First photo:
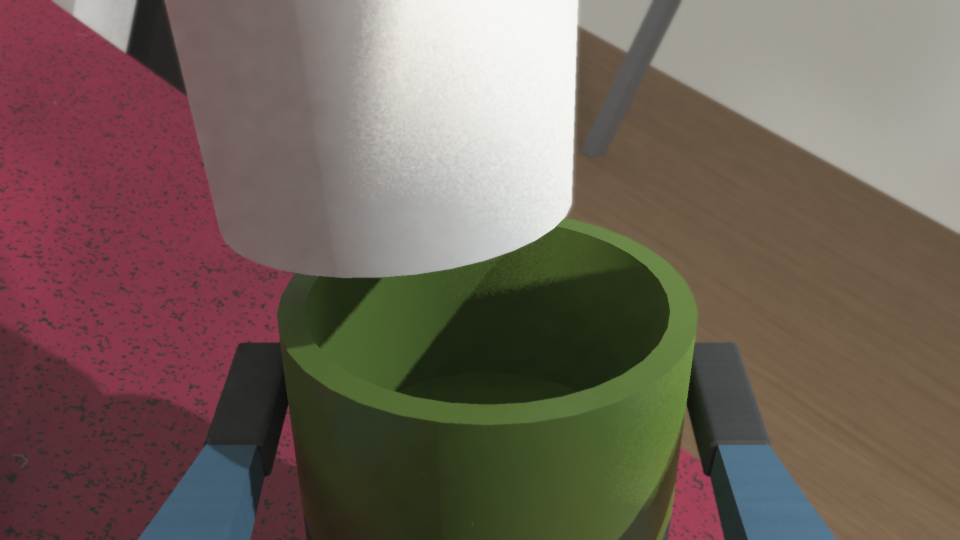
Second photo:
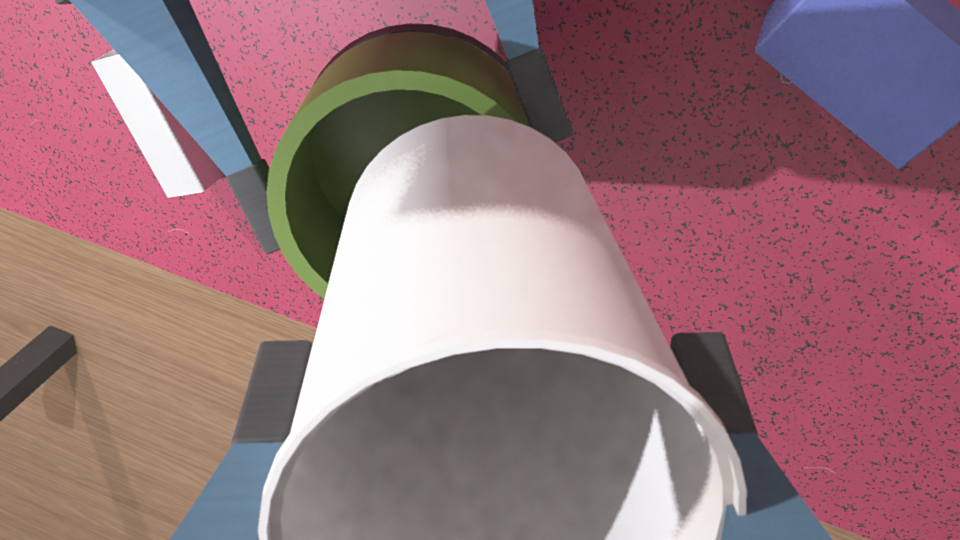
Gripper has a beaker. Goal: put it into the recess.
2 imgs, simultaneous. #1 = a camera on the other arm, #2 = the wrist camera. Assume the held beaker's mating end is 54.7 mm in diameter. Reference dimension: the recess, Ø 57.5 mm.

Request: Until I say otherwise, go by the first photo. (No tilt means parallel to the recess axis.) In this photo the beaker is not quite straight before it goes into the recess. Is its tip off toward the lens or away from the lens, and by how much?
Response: Toward the lens, 3°
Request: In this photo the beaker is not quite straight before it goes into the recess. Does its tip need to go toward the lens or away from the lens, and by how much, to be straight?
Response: Away from the lens, 3°
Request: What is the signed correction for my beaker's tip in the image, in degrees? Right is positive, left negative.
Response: -3°
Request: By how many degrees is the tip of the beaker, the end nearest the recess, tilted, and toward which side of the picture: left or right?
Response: 3° to the right
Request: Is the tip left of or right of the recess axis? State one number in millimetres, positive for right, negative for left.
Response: -13.7
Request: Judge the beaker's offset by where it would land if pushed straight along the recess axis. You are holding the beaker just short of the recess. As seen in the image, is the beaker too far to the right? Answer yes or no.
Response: No
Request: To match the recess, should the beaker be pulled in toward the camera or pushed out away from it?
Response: Pulled in
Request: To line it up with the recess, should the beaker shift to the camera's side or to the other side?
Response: the camera's side
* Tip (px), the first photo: (398, 201)
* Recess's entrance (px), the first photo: (487, 294)
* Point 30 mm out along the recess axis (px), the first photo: (487, 113)
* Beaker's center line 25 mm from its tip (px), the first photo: (382, 40)
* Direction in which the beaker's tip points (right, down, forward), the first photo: [0.05, 0.90, 0.43]
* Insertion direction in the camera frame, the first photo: [0.00, 0.88, 0.47]
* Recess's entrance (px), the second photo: (408, 208)
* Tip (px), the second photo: (471, 233)
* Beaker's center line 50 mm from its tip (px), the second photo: (486, 368)
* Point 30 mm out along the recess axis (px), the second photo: (396, 269)
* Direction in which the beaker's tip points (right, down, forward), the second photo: [-0.07, -0.49, 0.87]
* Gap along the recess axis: 13.9 mm
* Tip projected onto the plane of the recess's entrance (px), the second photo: (472, 207)
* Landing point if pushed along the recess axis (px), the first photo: (402, 278)
